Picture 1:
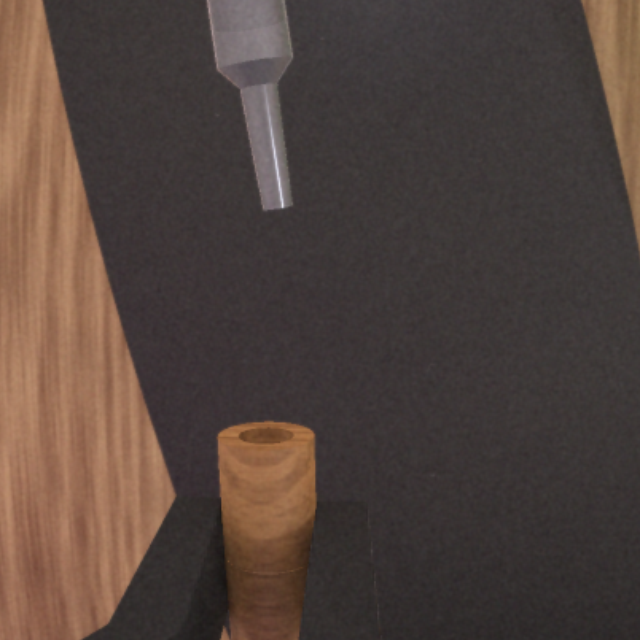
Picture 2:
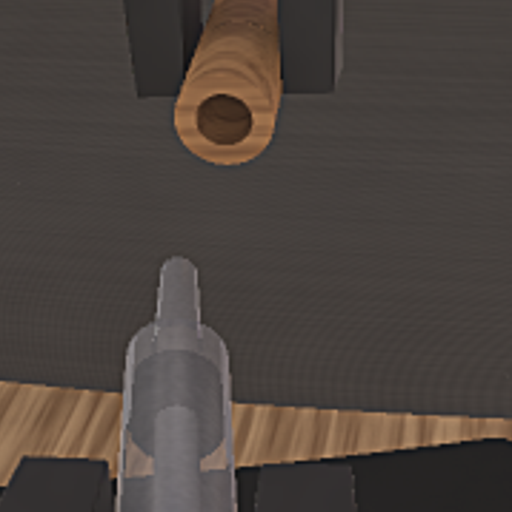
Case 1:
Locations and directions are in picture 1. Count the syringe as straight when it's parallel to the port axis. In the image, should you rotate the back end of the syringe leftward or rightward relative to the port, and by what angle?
Rightward, 9°
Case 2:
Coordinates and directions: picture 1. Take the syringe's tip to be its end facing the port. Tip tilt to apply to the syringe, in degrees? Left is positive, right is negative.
+9°
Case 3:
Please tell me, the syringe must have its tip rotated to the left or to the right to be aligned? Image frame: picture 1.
To the left.
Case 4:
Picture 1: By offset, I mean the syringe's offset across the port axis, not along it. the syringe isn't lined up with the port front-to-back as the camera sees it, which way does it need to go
forward, toward the camera
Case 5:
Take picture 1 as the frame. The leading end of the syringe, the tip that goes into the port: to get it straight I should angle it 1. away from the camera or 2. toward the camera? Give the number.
2
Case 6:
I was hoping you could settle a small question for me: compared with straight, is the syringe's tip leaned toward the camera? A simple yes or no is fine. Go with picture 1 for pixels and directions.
No
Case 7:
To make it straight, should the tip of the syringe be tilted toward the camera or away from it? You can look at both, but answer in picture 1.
The tip should be tilted 3° toward the camera.
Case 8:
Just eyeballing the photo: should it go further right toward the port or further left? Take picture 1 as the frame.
It should go further left.
